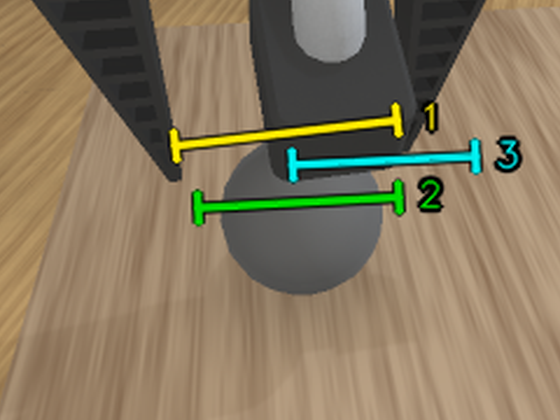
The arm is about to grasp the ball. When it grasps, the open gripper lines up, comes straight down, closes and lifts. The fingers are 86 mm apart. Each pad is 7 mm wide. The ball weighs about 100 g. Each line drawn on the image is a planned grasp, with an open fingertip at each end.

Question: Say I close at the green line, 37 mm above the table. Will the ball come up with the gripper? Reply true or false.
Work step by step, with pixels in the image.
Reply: Open fingertips: (198, 207) and (398, 197)
Way in: clear.
The fingers overlap it by 32 mm from their tips.
Width at the pads: 67 mm
Once gripped, the pads press on it about 10° from head-on.
Weight: about 100 g
Center of mass: (302, 214), 5 mm horizontally from the middle of where it's gripped
The pads can hold that.
Answer: true
